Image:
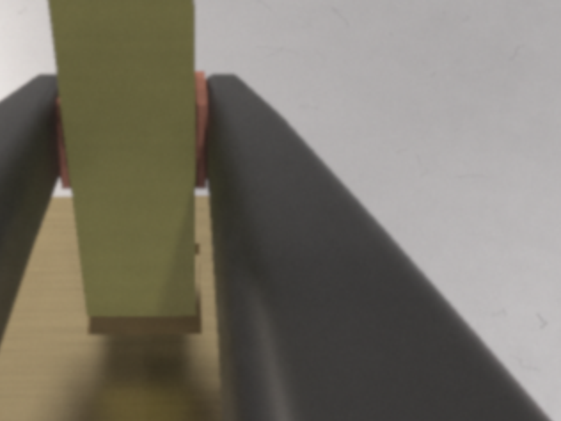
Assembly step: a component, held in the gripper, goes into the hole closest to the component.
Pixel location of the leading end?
(143, 274)

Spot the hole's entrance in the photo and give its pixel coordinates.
(145, 286)

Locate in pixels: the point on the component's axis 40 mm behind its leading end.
(130, 62)

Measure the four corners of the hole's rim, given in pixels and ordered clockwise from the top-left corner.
(94, 244), (199, 243), (202, 333), (86, 334)

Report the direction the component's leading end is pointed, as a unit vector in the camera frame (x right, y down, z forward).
[0.01, 0.79, 0.61]

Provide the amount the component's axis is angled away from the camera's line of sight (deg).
42 degrees

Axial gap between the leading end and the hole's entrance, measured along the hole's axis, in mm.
10 mm

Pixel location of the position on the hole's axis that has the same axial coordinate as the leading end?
(144, 250)

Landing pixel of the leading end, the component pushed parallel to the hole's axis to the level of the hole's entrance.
(145, 310)

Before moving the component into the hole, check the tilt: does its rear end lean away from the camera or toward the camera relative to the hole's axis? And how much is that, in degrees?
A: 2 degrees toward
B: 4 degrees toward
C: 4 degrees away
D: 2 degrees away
C

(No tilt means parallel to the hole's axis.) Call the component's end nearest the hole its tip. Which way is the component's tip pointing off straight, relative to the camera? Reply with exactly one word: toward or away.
toward

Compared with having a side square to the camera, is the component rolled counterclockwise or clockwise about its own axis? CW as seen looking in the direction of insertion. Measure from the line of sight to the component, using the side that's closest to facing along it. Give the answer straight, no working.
Clockwise

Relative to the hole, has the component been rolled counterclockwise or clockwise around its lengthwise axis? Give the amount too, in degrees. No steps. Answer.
Clockwise, 1 degree

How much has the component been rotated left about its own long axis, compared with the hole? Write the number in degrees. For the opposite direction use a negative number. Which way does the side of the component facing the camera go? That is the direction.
1

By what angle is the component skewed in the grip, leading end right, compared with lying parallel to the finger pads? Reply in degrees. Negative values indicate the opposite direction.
1

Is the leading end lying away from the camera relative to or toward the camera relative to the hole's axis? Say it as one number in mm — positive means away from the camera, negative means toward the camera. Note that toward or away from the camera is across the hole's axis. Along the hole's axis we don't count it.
-5

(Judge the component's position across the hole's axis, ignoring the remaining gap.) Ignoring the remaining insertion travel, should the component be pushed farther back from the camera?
Yes.

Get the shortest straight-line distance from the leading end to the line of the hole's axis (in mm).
5 mm
